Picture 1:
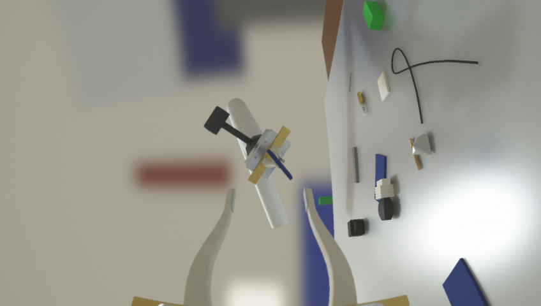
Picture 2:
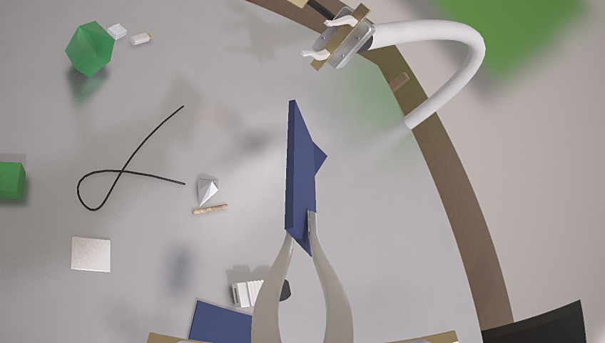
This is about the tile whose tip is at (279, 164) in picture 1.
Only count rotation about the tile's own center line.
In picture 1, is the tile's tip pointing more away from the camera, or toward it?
toward

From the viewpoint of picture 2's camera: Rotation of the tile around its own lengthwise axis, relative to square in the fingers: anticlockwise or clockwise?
anticlockwise
